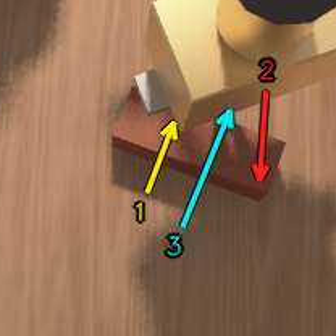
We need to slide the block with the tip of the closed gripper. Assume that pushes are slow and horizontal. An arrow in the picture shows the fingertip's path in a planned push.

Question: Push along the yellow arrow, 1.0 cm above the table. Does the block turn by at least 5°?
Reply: Yes.
